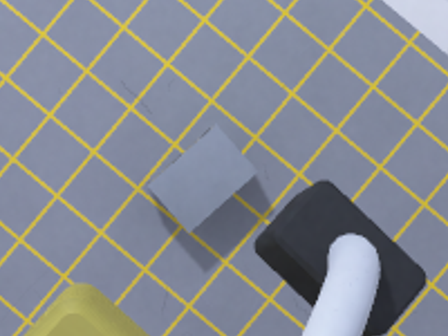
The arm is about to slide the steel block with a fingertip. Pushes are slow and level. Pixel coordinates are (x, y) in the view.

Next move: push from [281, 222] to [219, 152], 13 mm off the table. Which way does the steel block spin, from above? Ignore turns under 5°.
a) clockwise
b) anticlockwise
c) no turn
b
